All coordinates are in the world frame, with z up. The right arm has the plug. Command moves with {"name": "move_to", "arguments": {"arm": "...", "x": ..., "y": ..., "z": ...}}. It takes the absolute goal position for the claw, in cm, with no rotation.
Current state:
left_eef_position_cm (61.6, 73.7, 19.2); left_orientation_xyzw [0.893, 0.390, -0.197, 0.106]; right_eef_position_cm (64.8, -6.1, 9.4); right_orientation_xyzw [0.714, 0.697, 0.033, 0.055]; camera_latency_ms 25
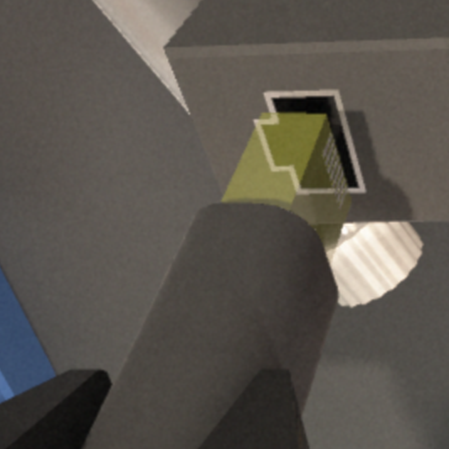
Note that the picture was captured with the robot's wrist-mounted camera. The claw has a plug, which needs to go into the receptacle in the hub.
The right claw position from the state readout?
(64.8, -6.1, 9.4)

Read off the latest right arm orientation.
[0.714, 0.697, 0.033, 0.055]

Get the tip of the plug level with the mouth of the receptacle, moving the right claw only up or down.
{"name": "move_to", "arguments": {"arm": "right", "x": 64.8, "y": -6.1, "z": 8.5}}
